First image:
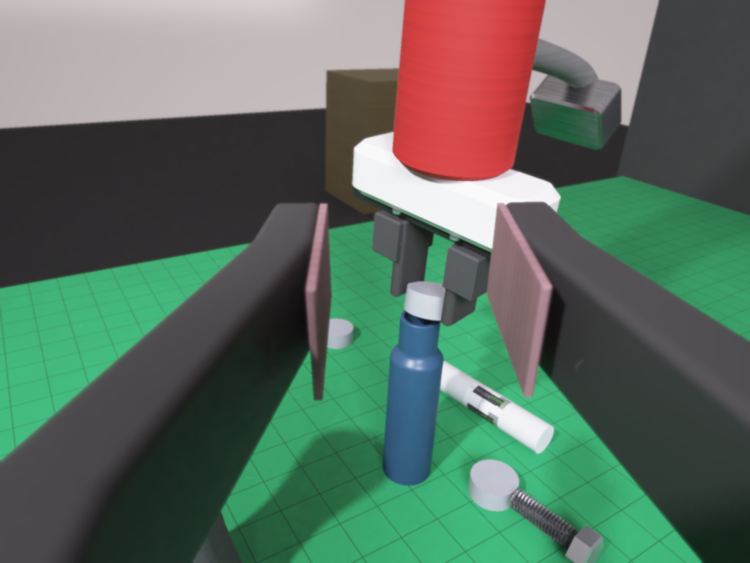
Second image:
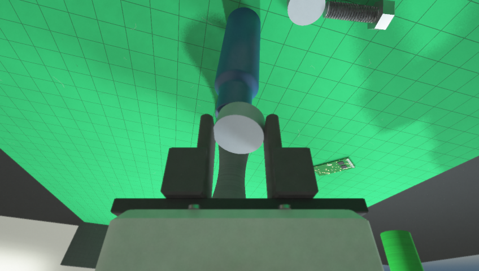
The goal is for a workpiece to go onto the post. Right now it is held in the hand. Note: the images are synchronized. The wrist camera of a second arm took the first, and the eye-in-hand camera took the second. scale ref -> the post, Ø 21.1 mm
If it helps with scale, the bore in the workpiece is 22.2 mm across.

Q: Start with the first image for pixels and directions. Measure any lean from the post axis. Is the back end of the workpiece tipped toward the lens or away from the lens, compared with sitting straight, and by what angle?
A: Away from the lens, 12°

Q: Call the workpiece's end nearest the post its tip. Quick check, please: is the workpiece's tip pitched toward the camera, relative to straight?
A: Yes

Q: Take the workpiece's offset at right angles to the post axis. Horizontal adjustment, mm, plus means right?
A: -4.6 mm

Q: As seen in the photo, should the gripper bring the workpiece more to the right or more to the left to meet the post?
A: It should bring it more to the left.

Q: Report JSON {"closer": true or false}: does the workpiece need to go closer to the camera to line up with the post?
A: {"closer": false}

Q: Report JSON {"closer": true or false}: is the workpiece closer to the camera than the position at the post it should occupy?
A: {"closer": true}

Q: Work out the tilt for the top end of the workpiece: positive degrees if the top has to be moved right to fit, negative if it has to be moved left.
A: -4°

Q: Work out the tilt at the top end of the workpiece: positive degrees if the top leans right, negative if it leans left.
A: +4°
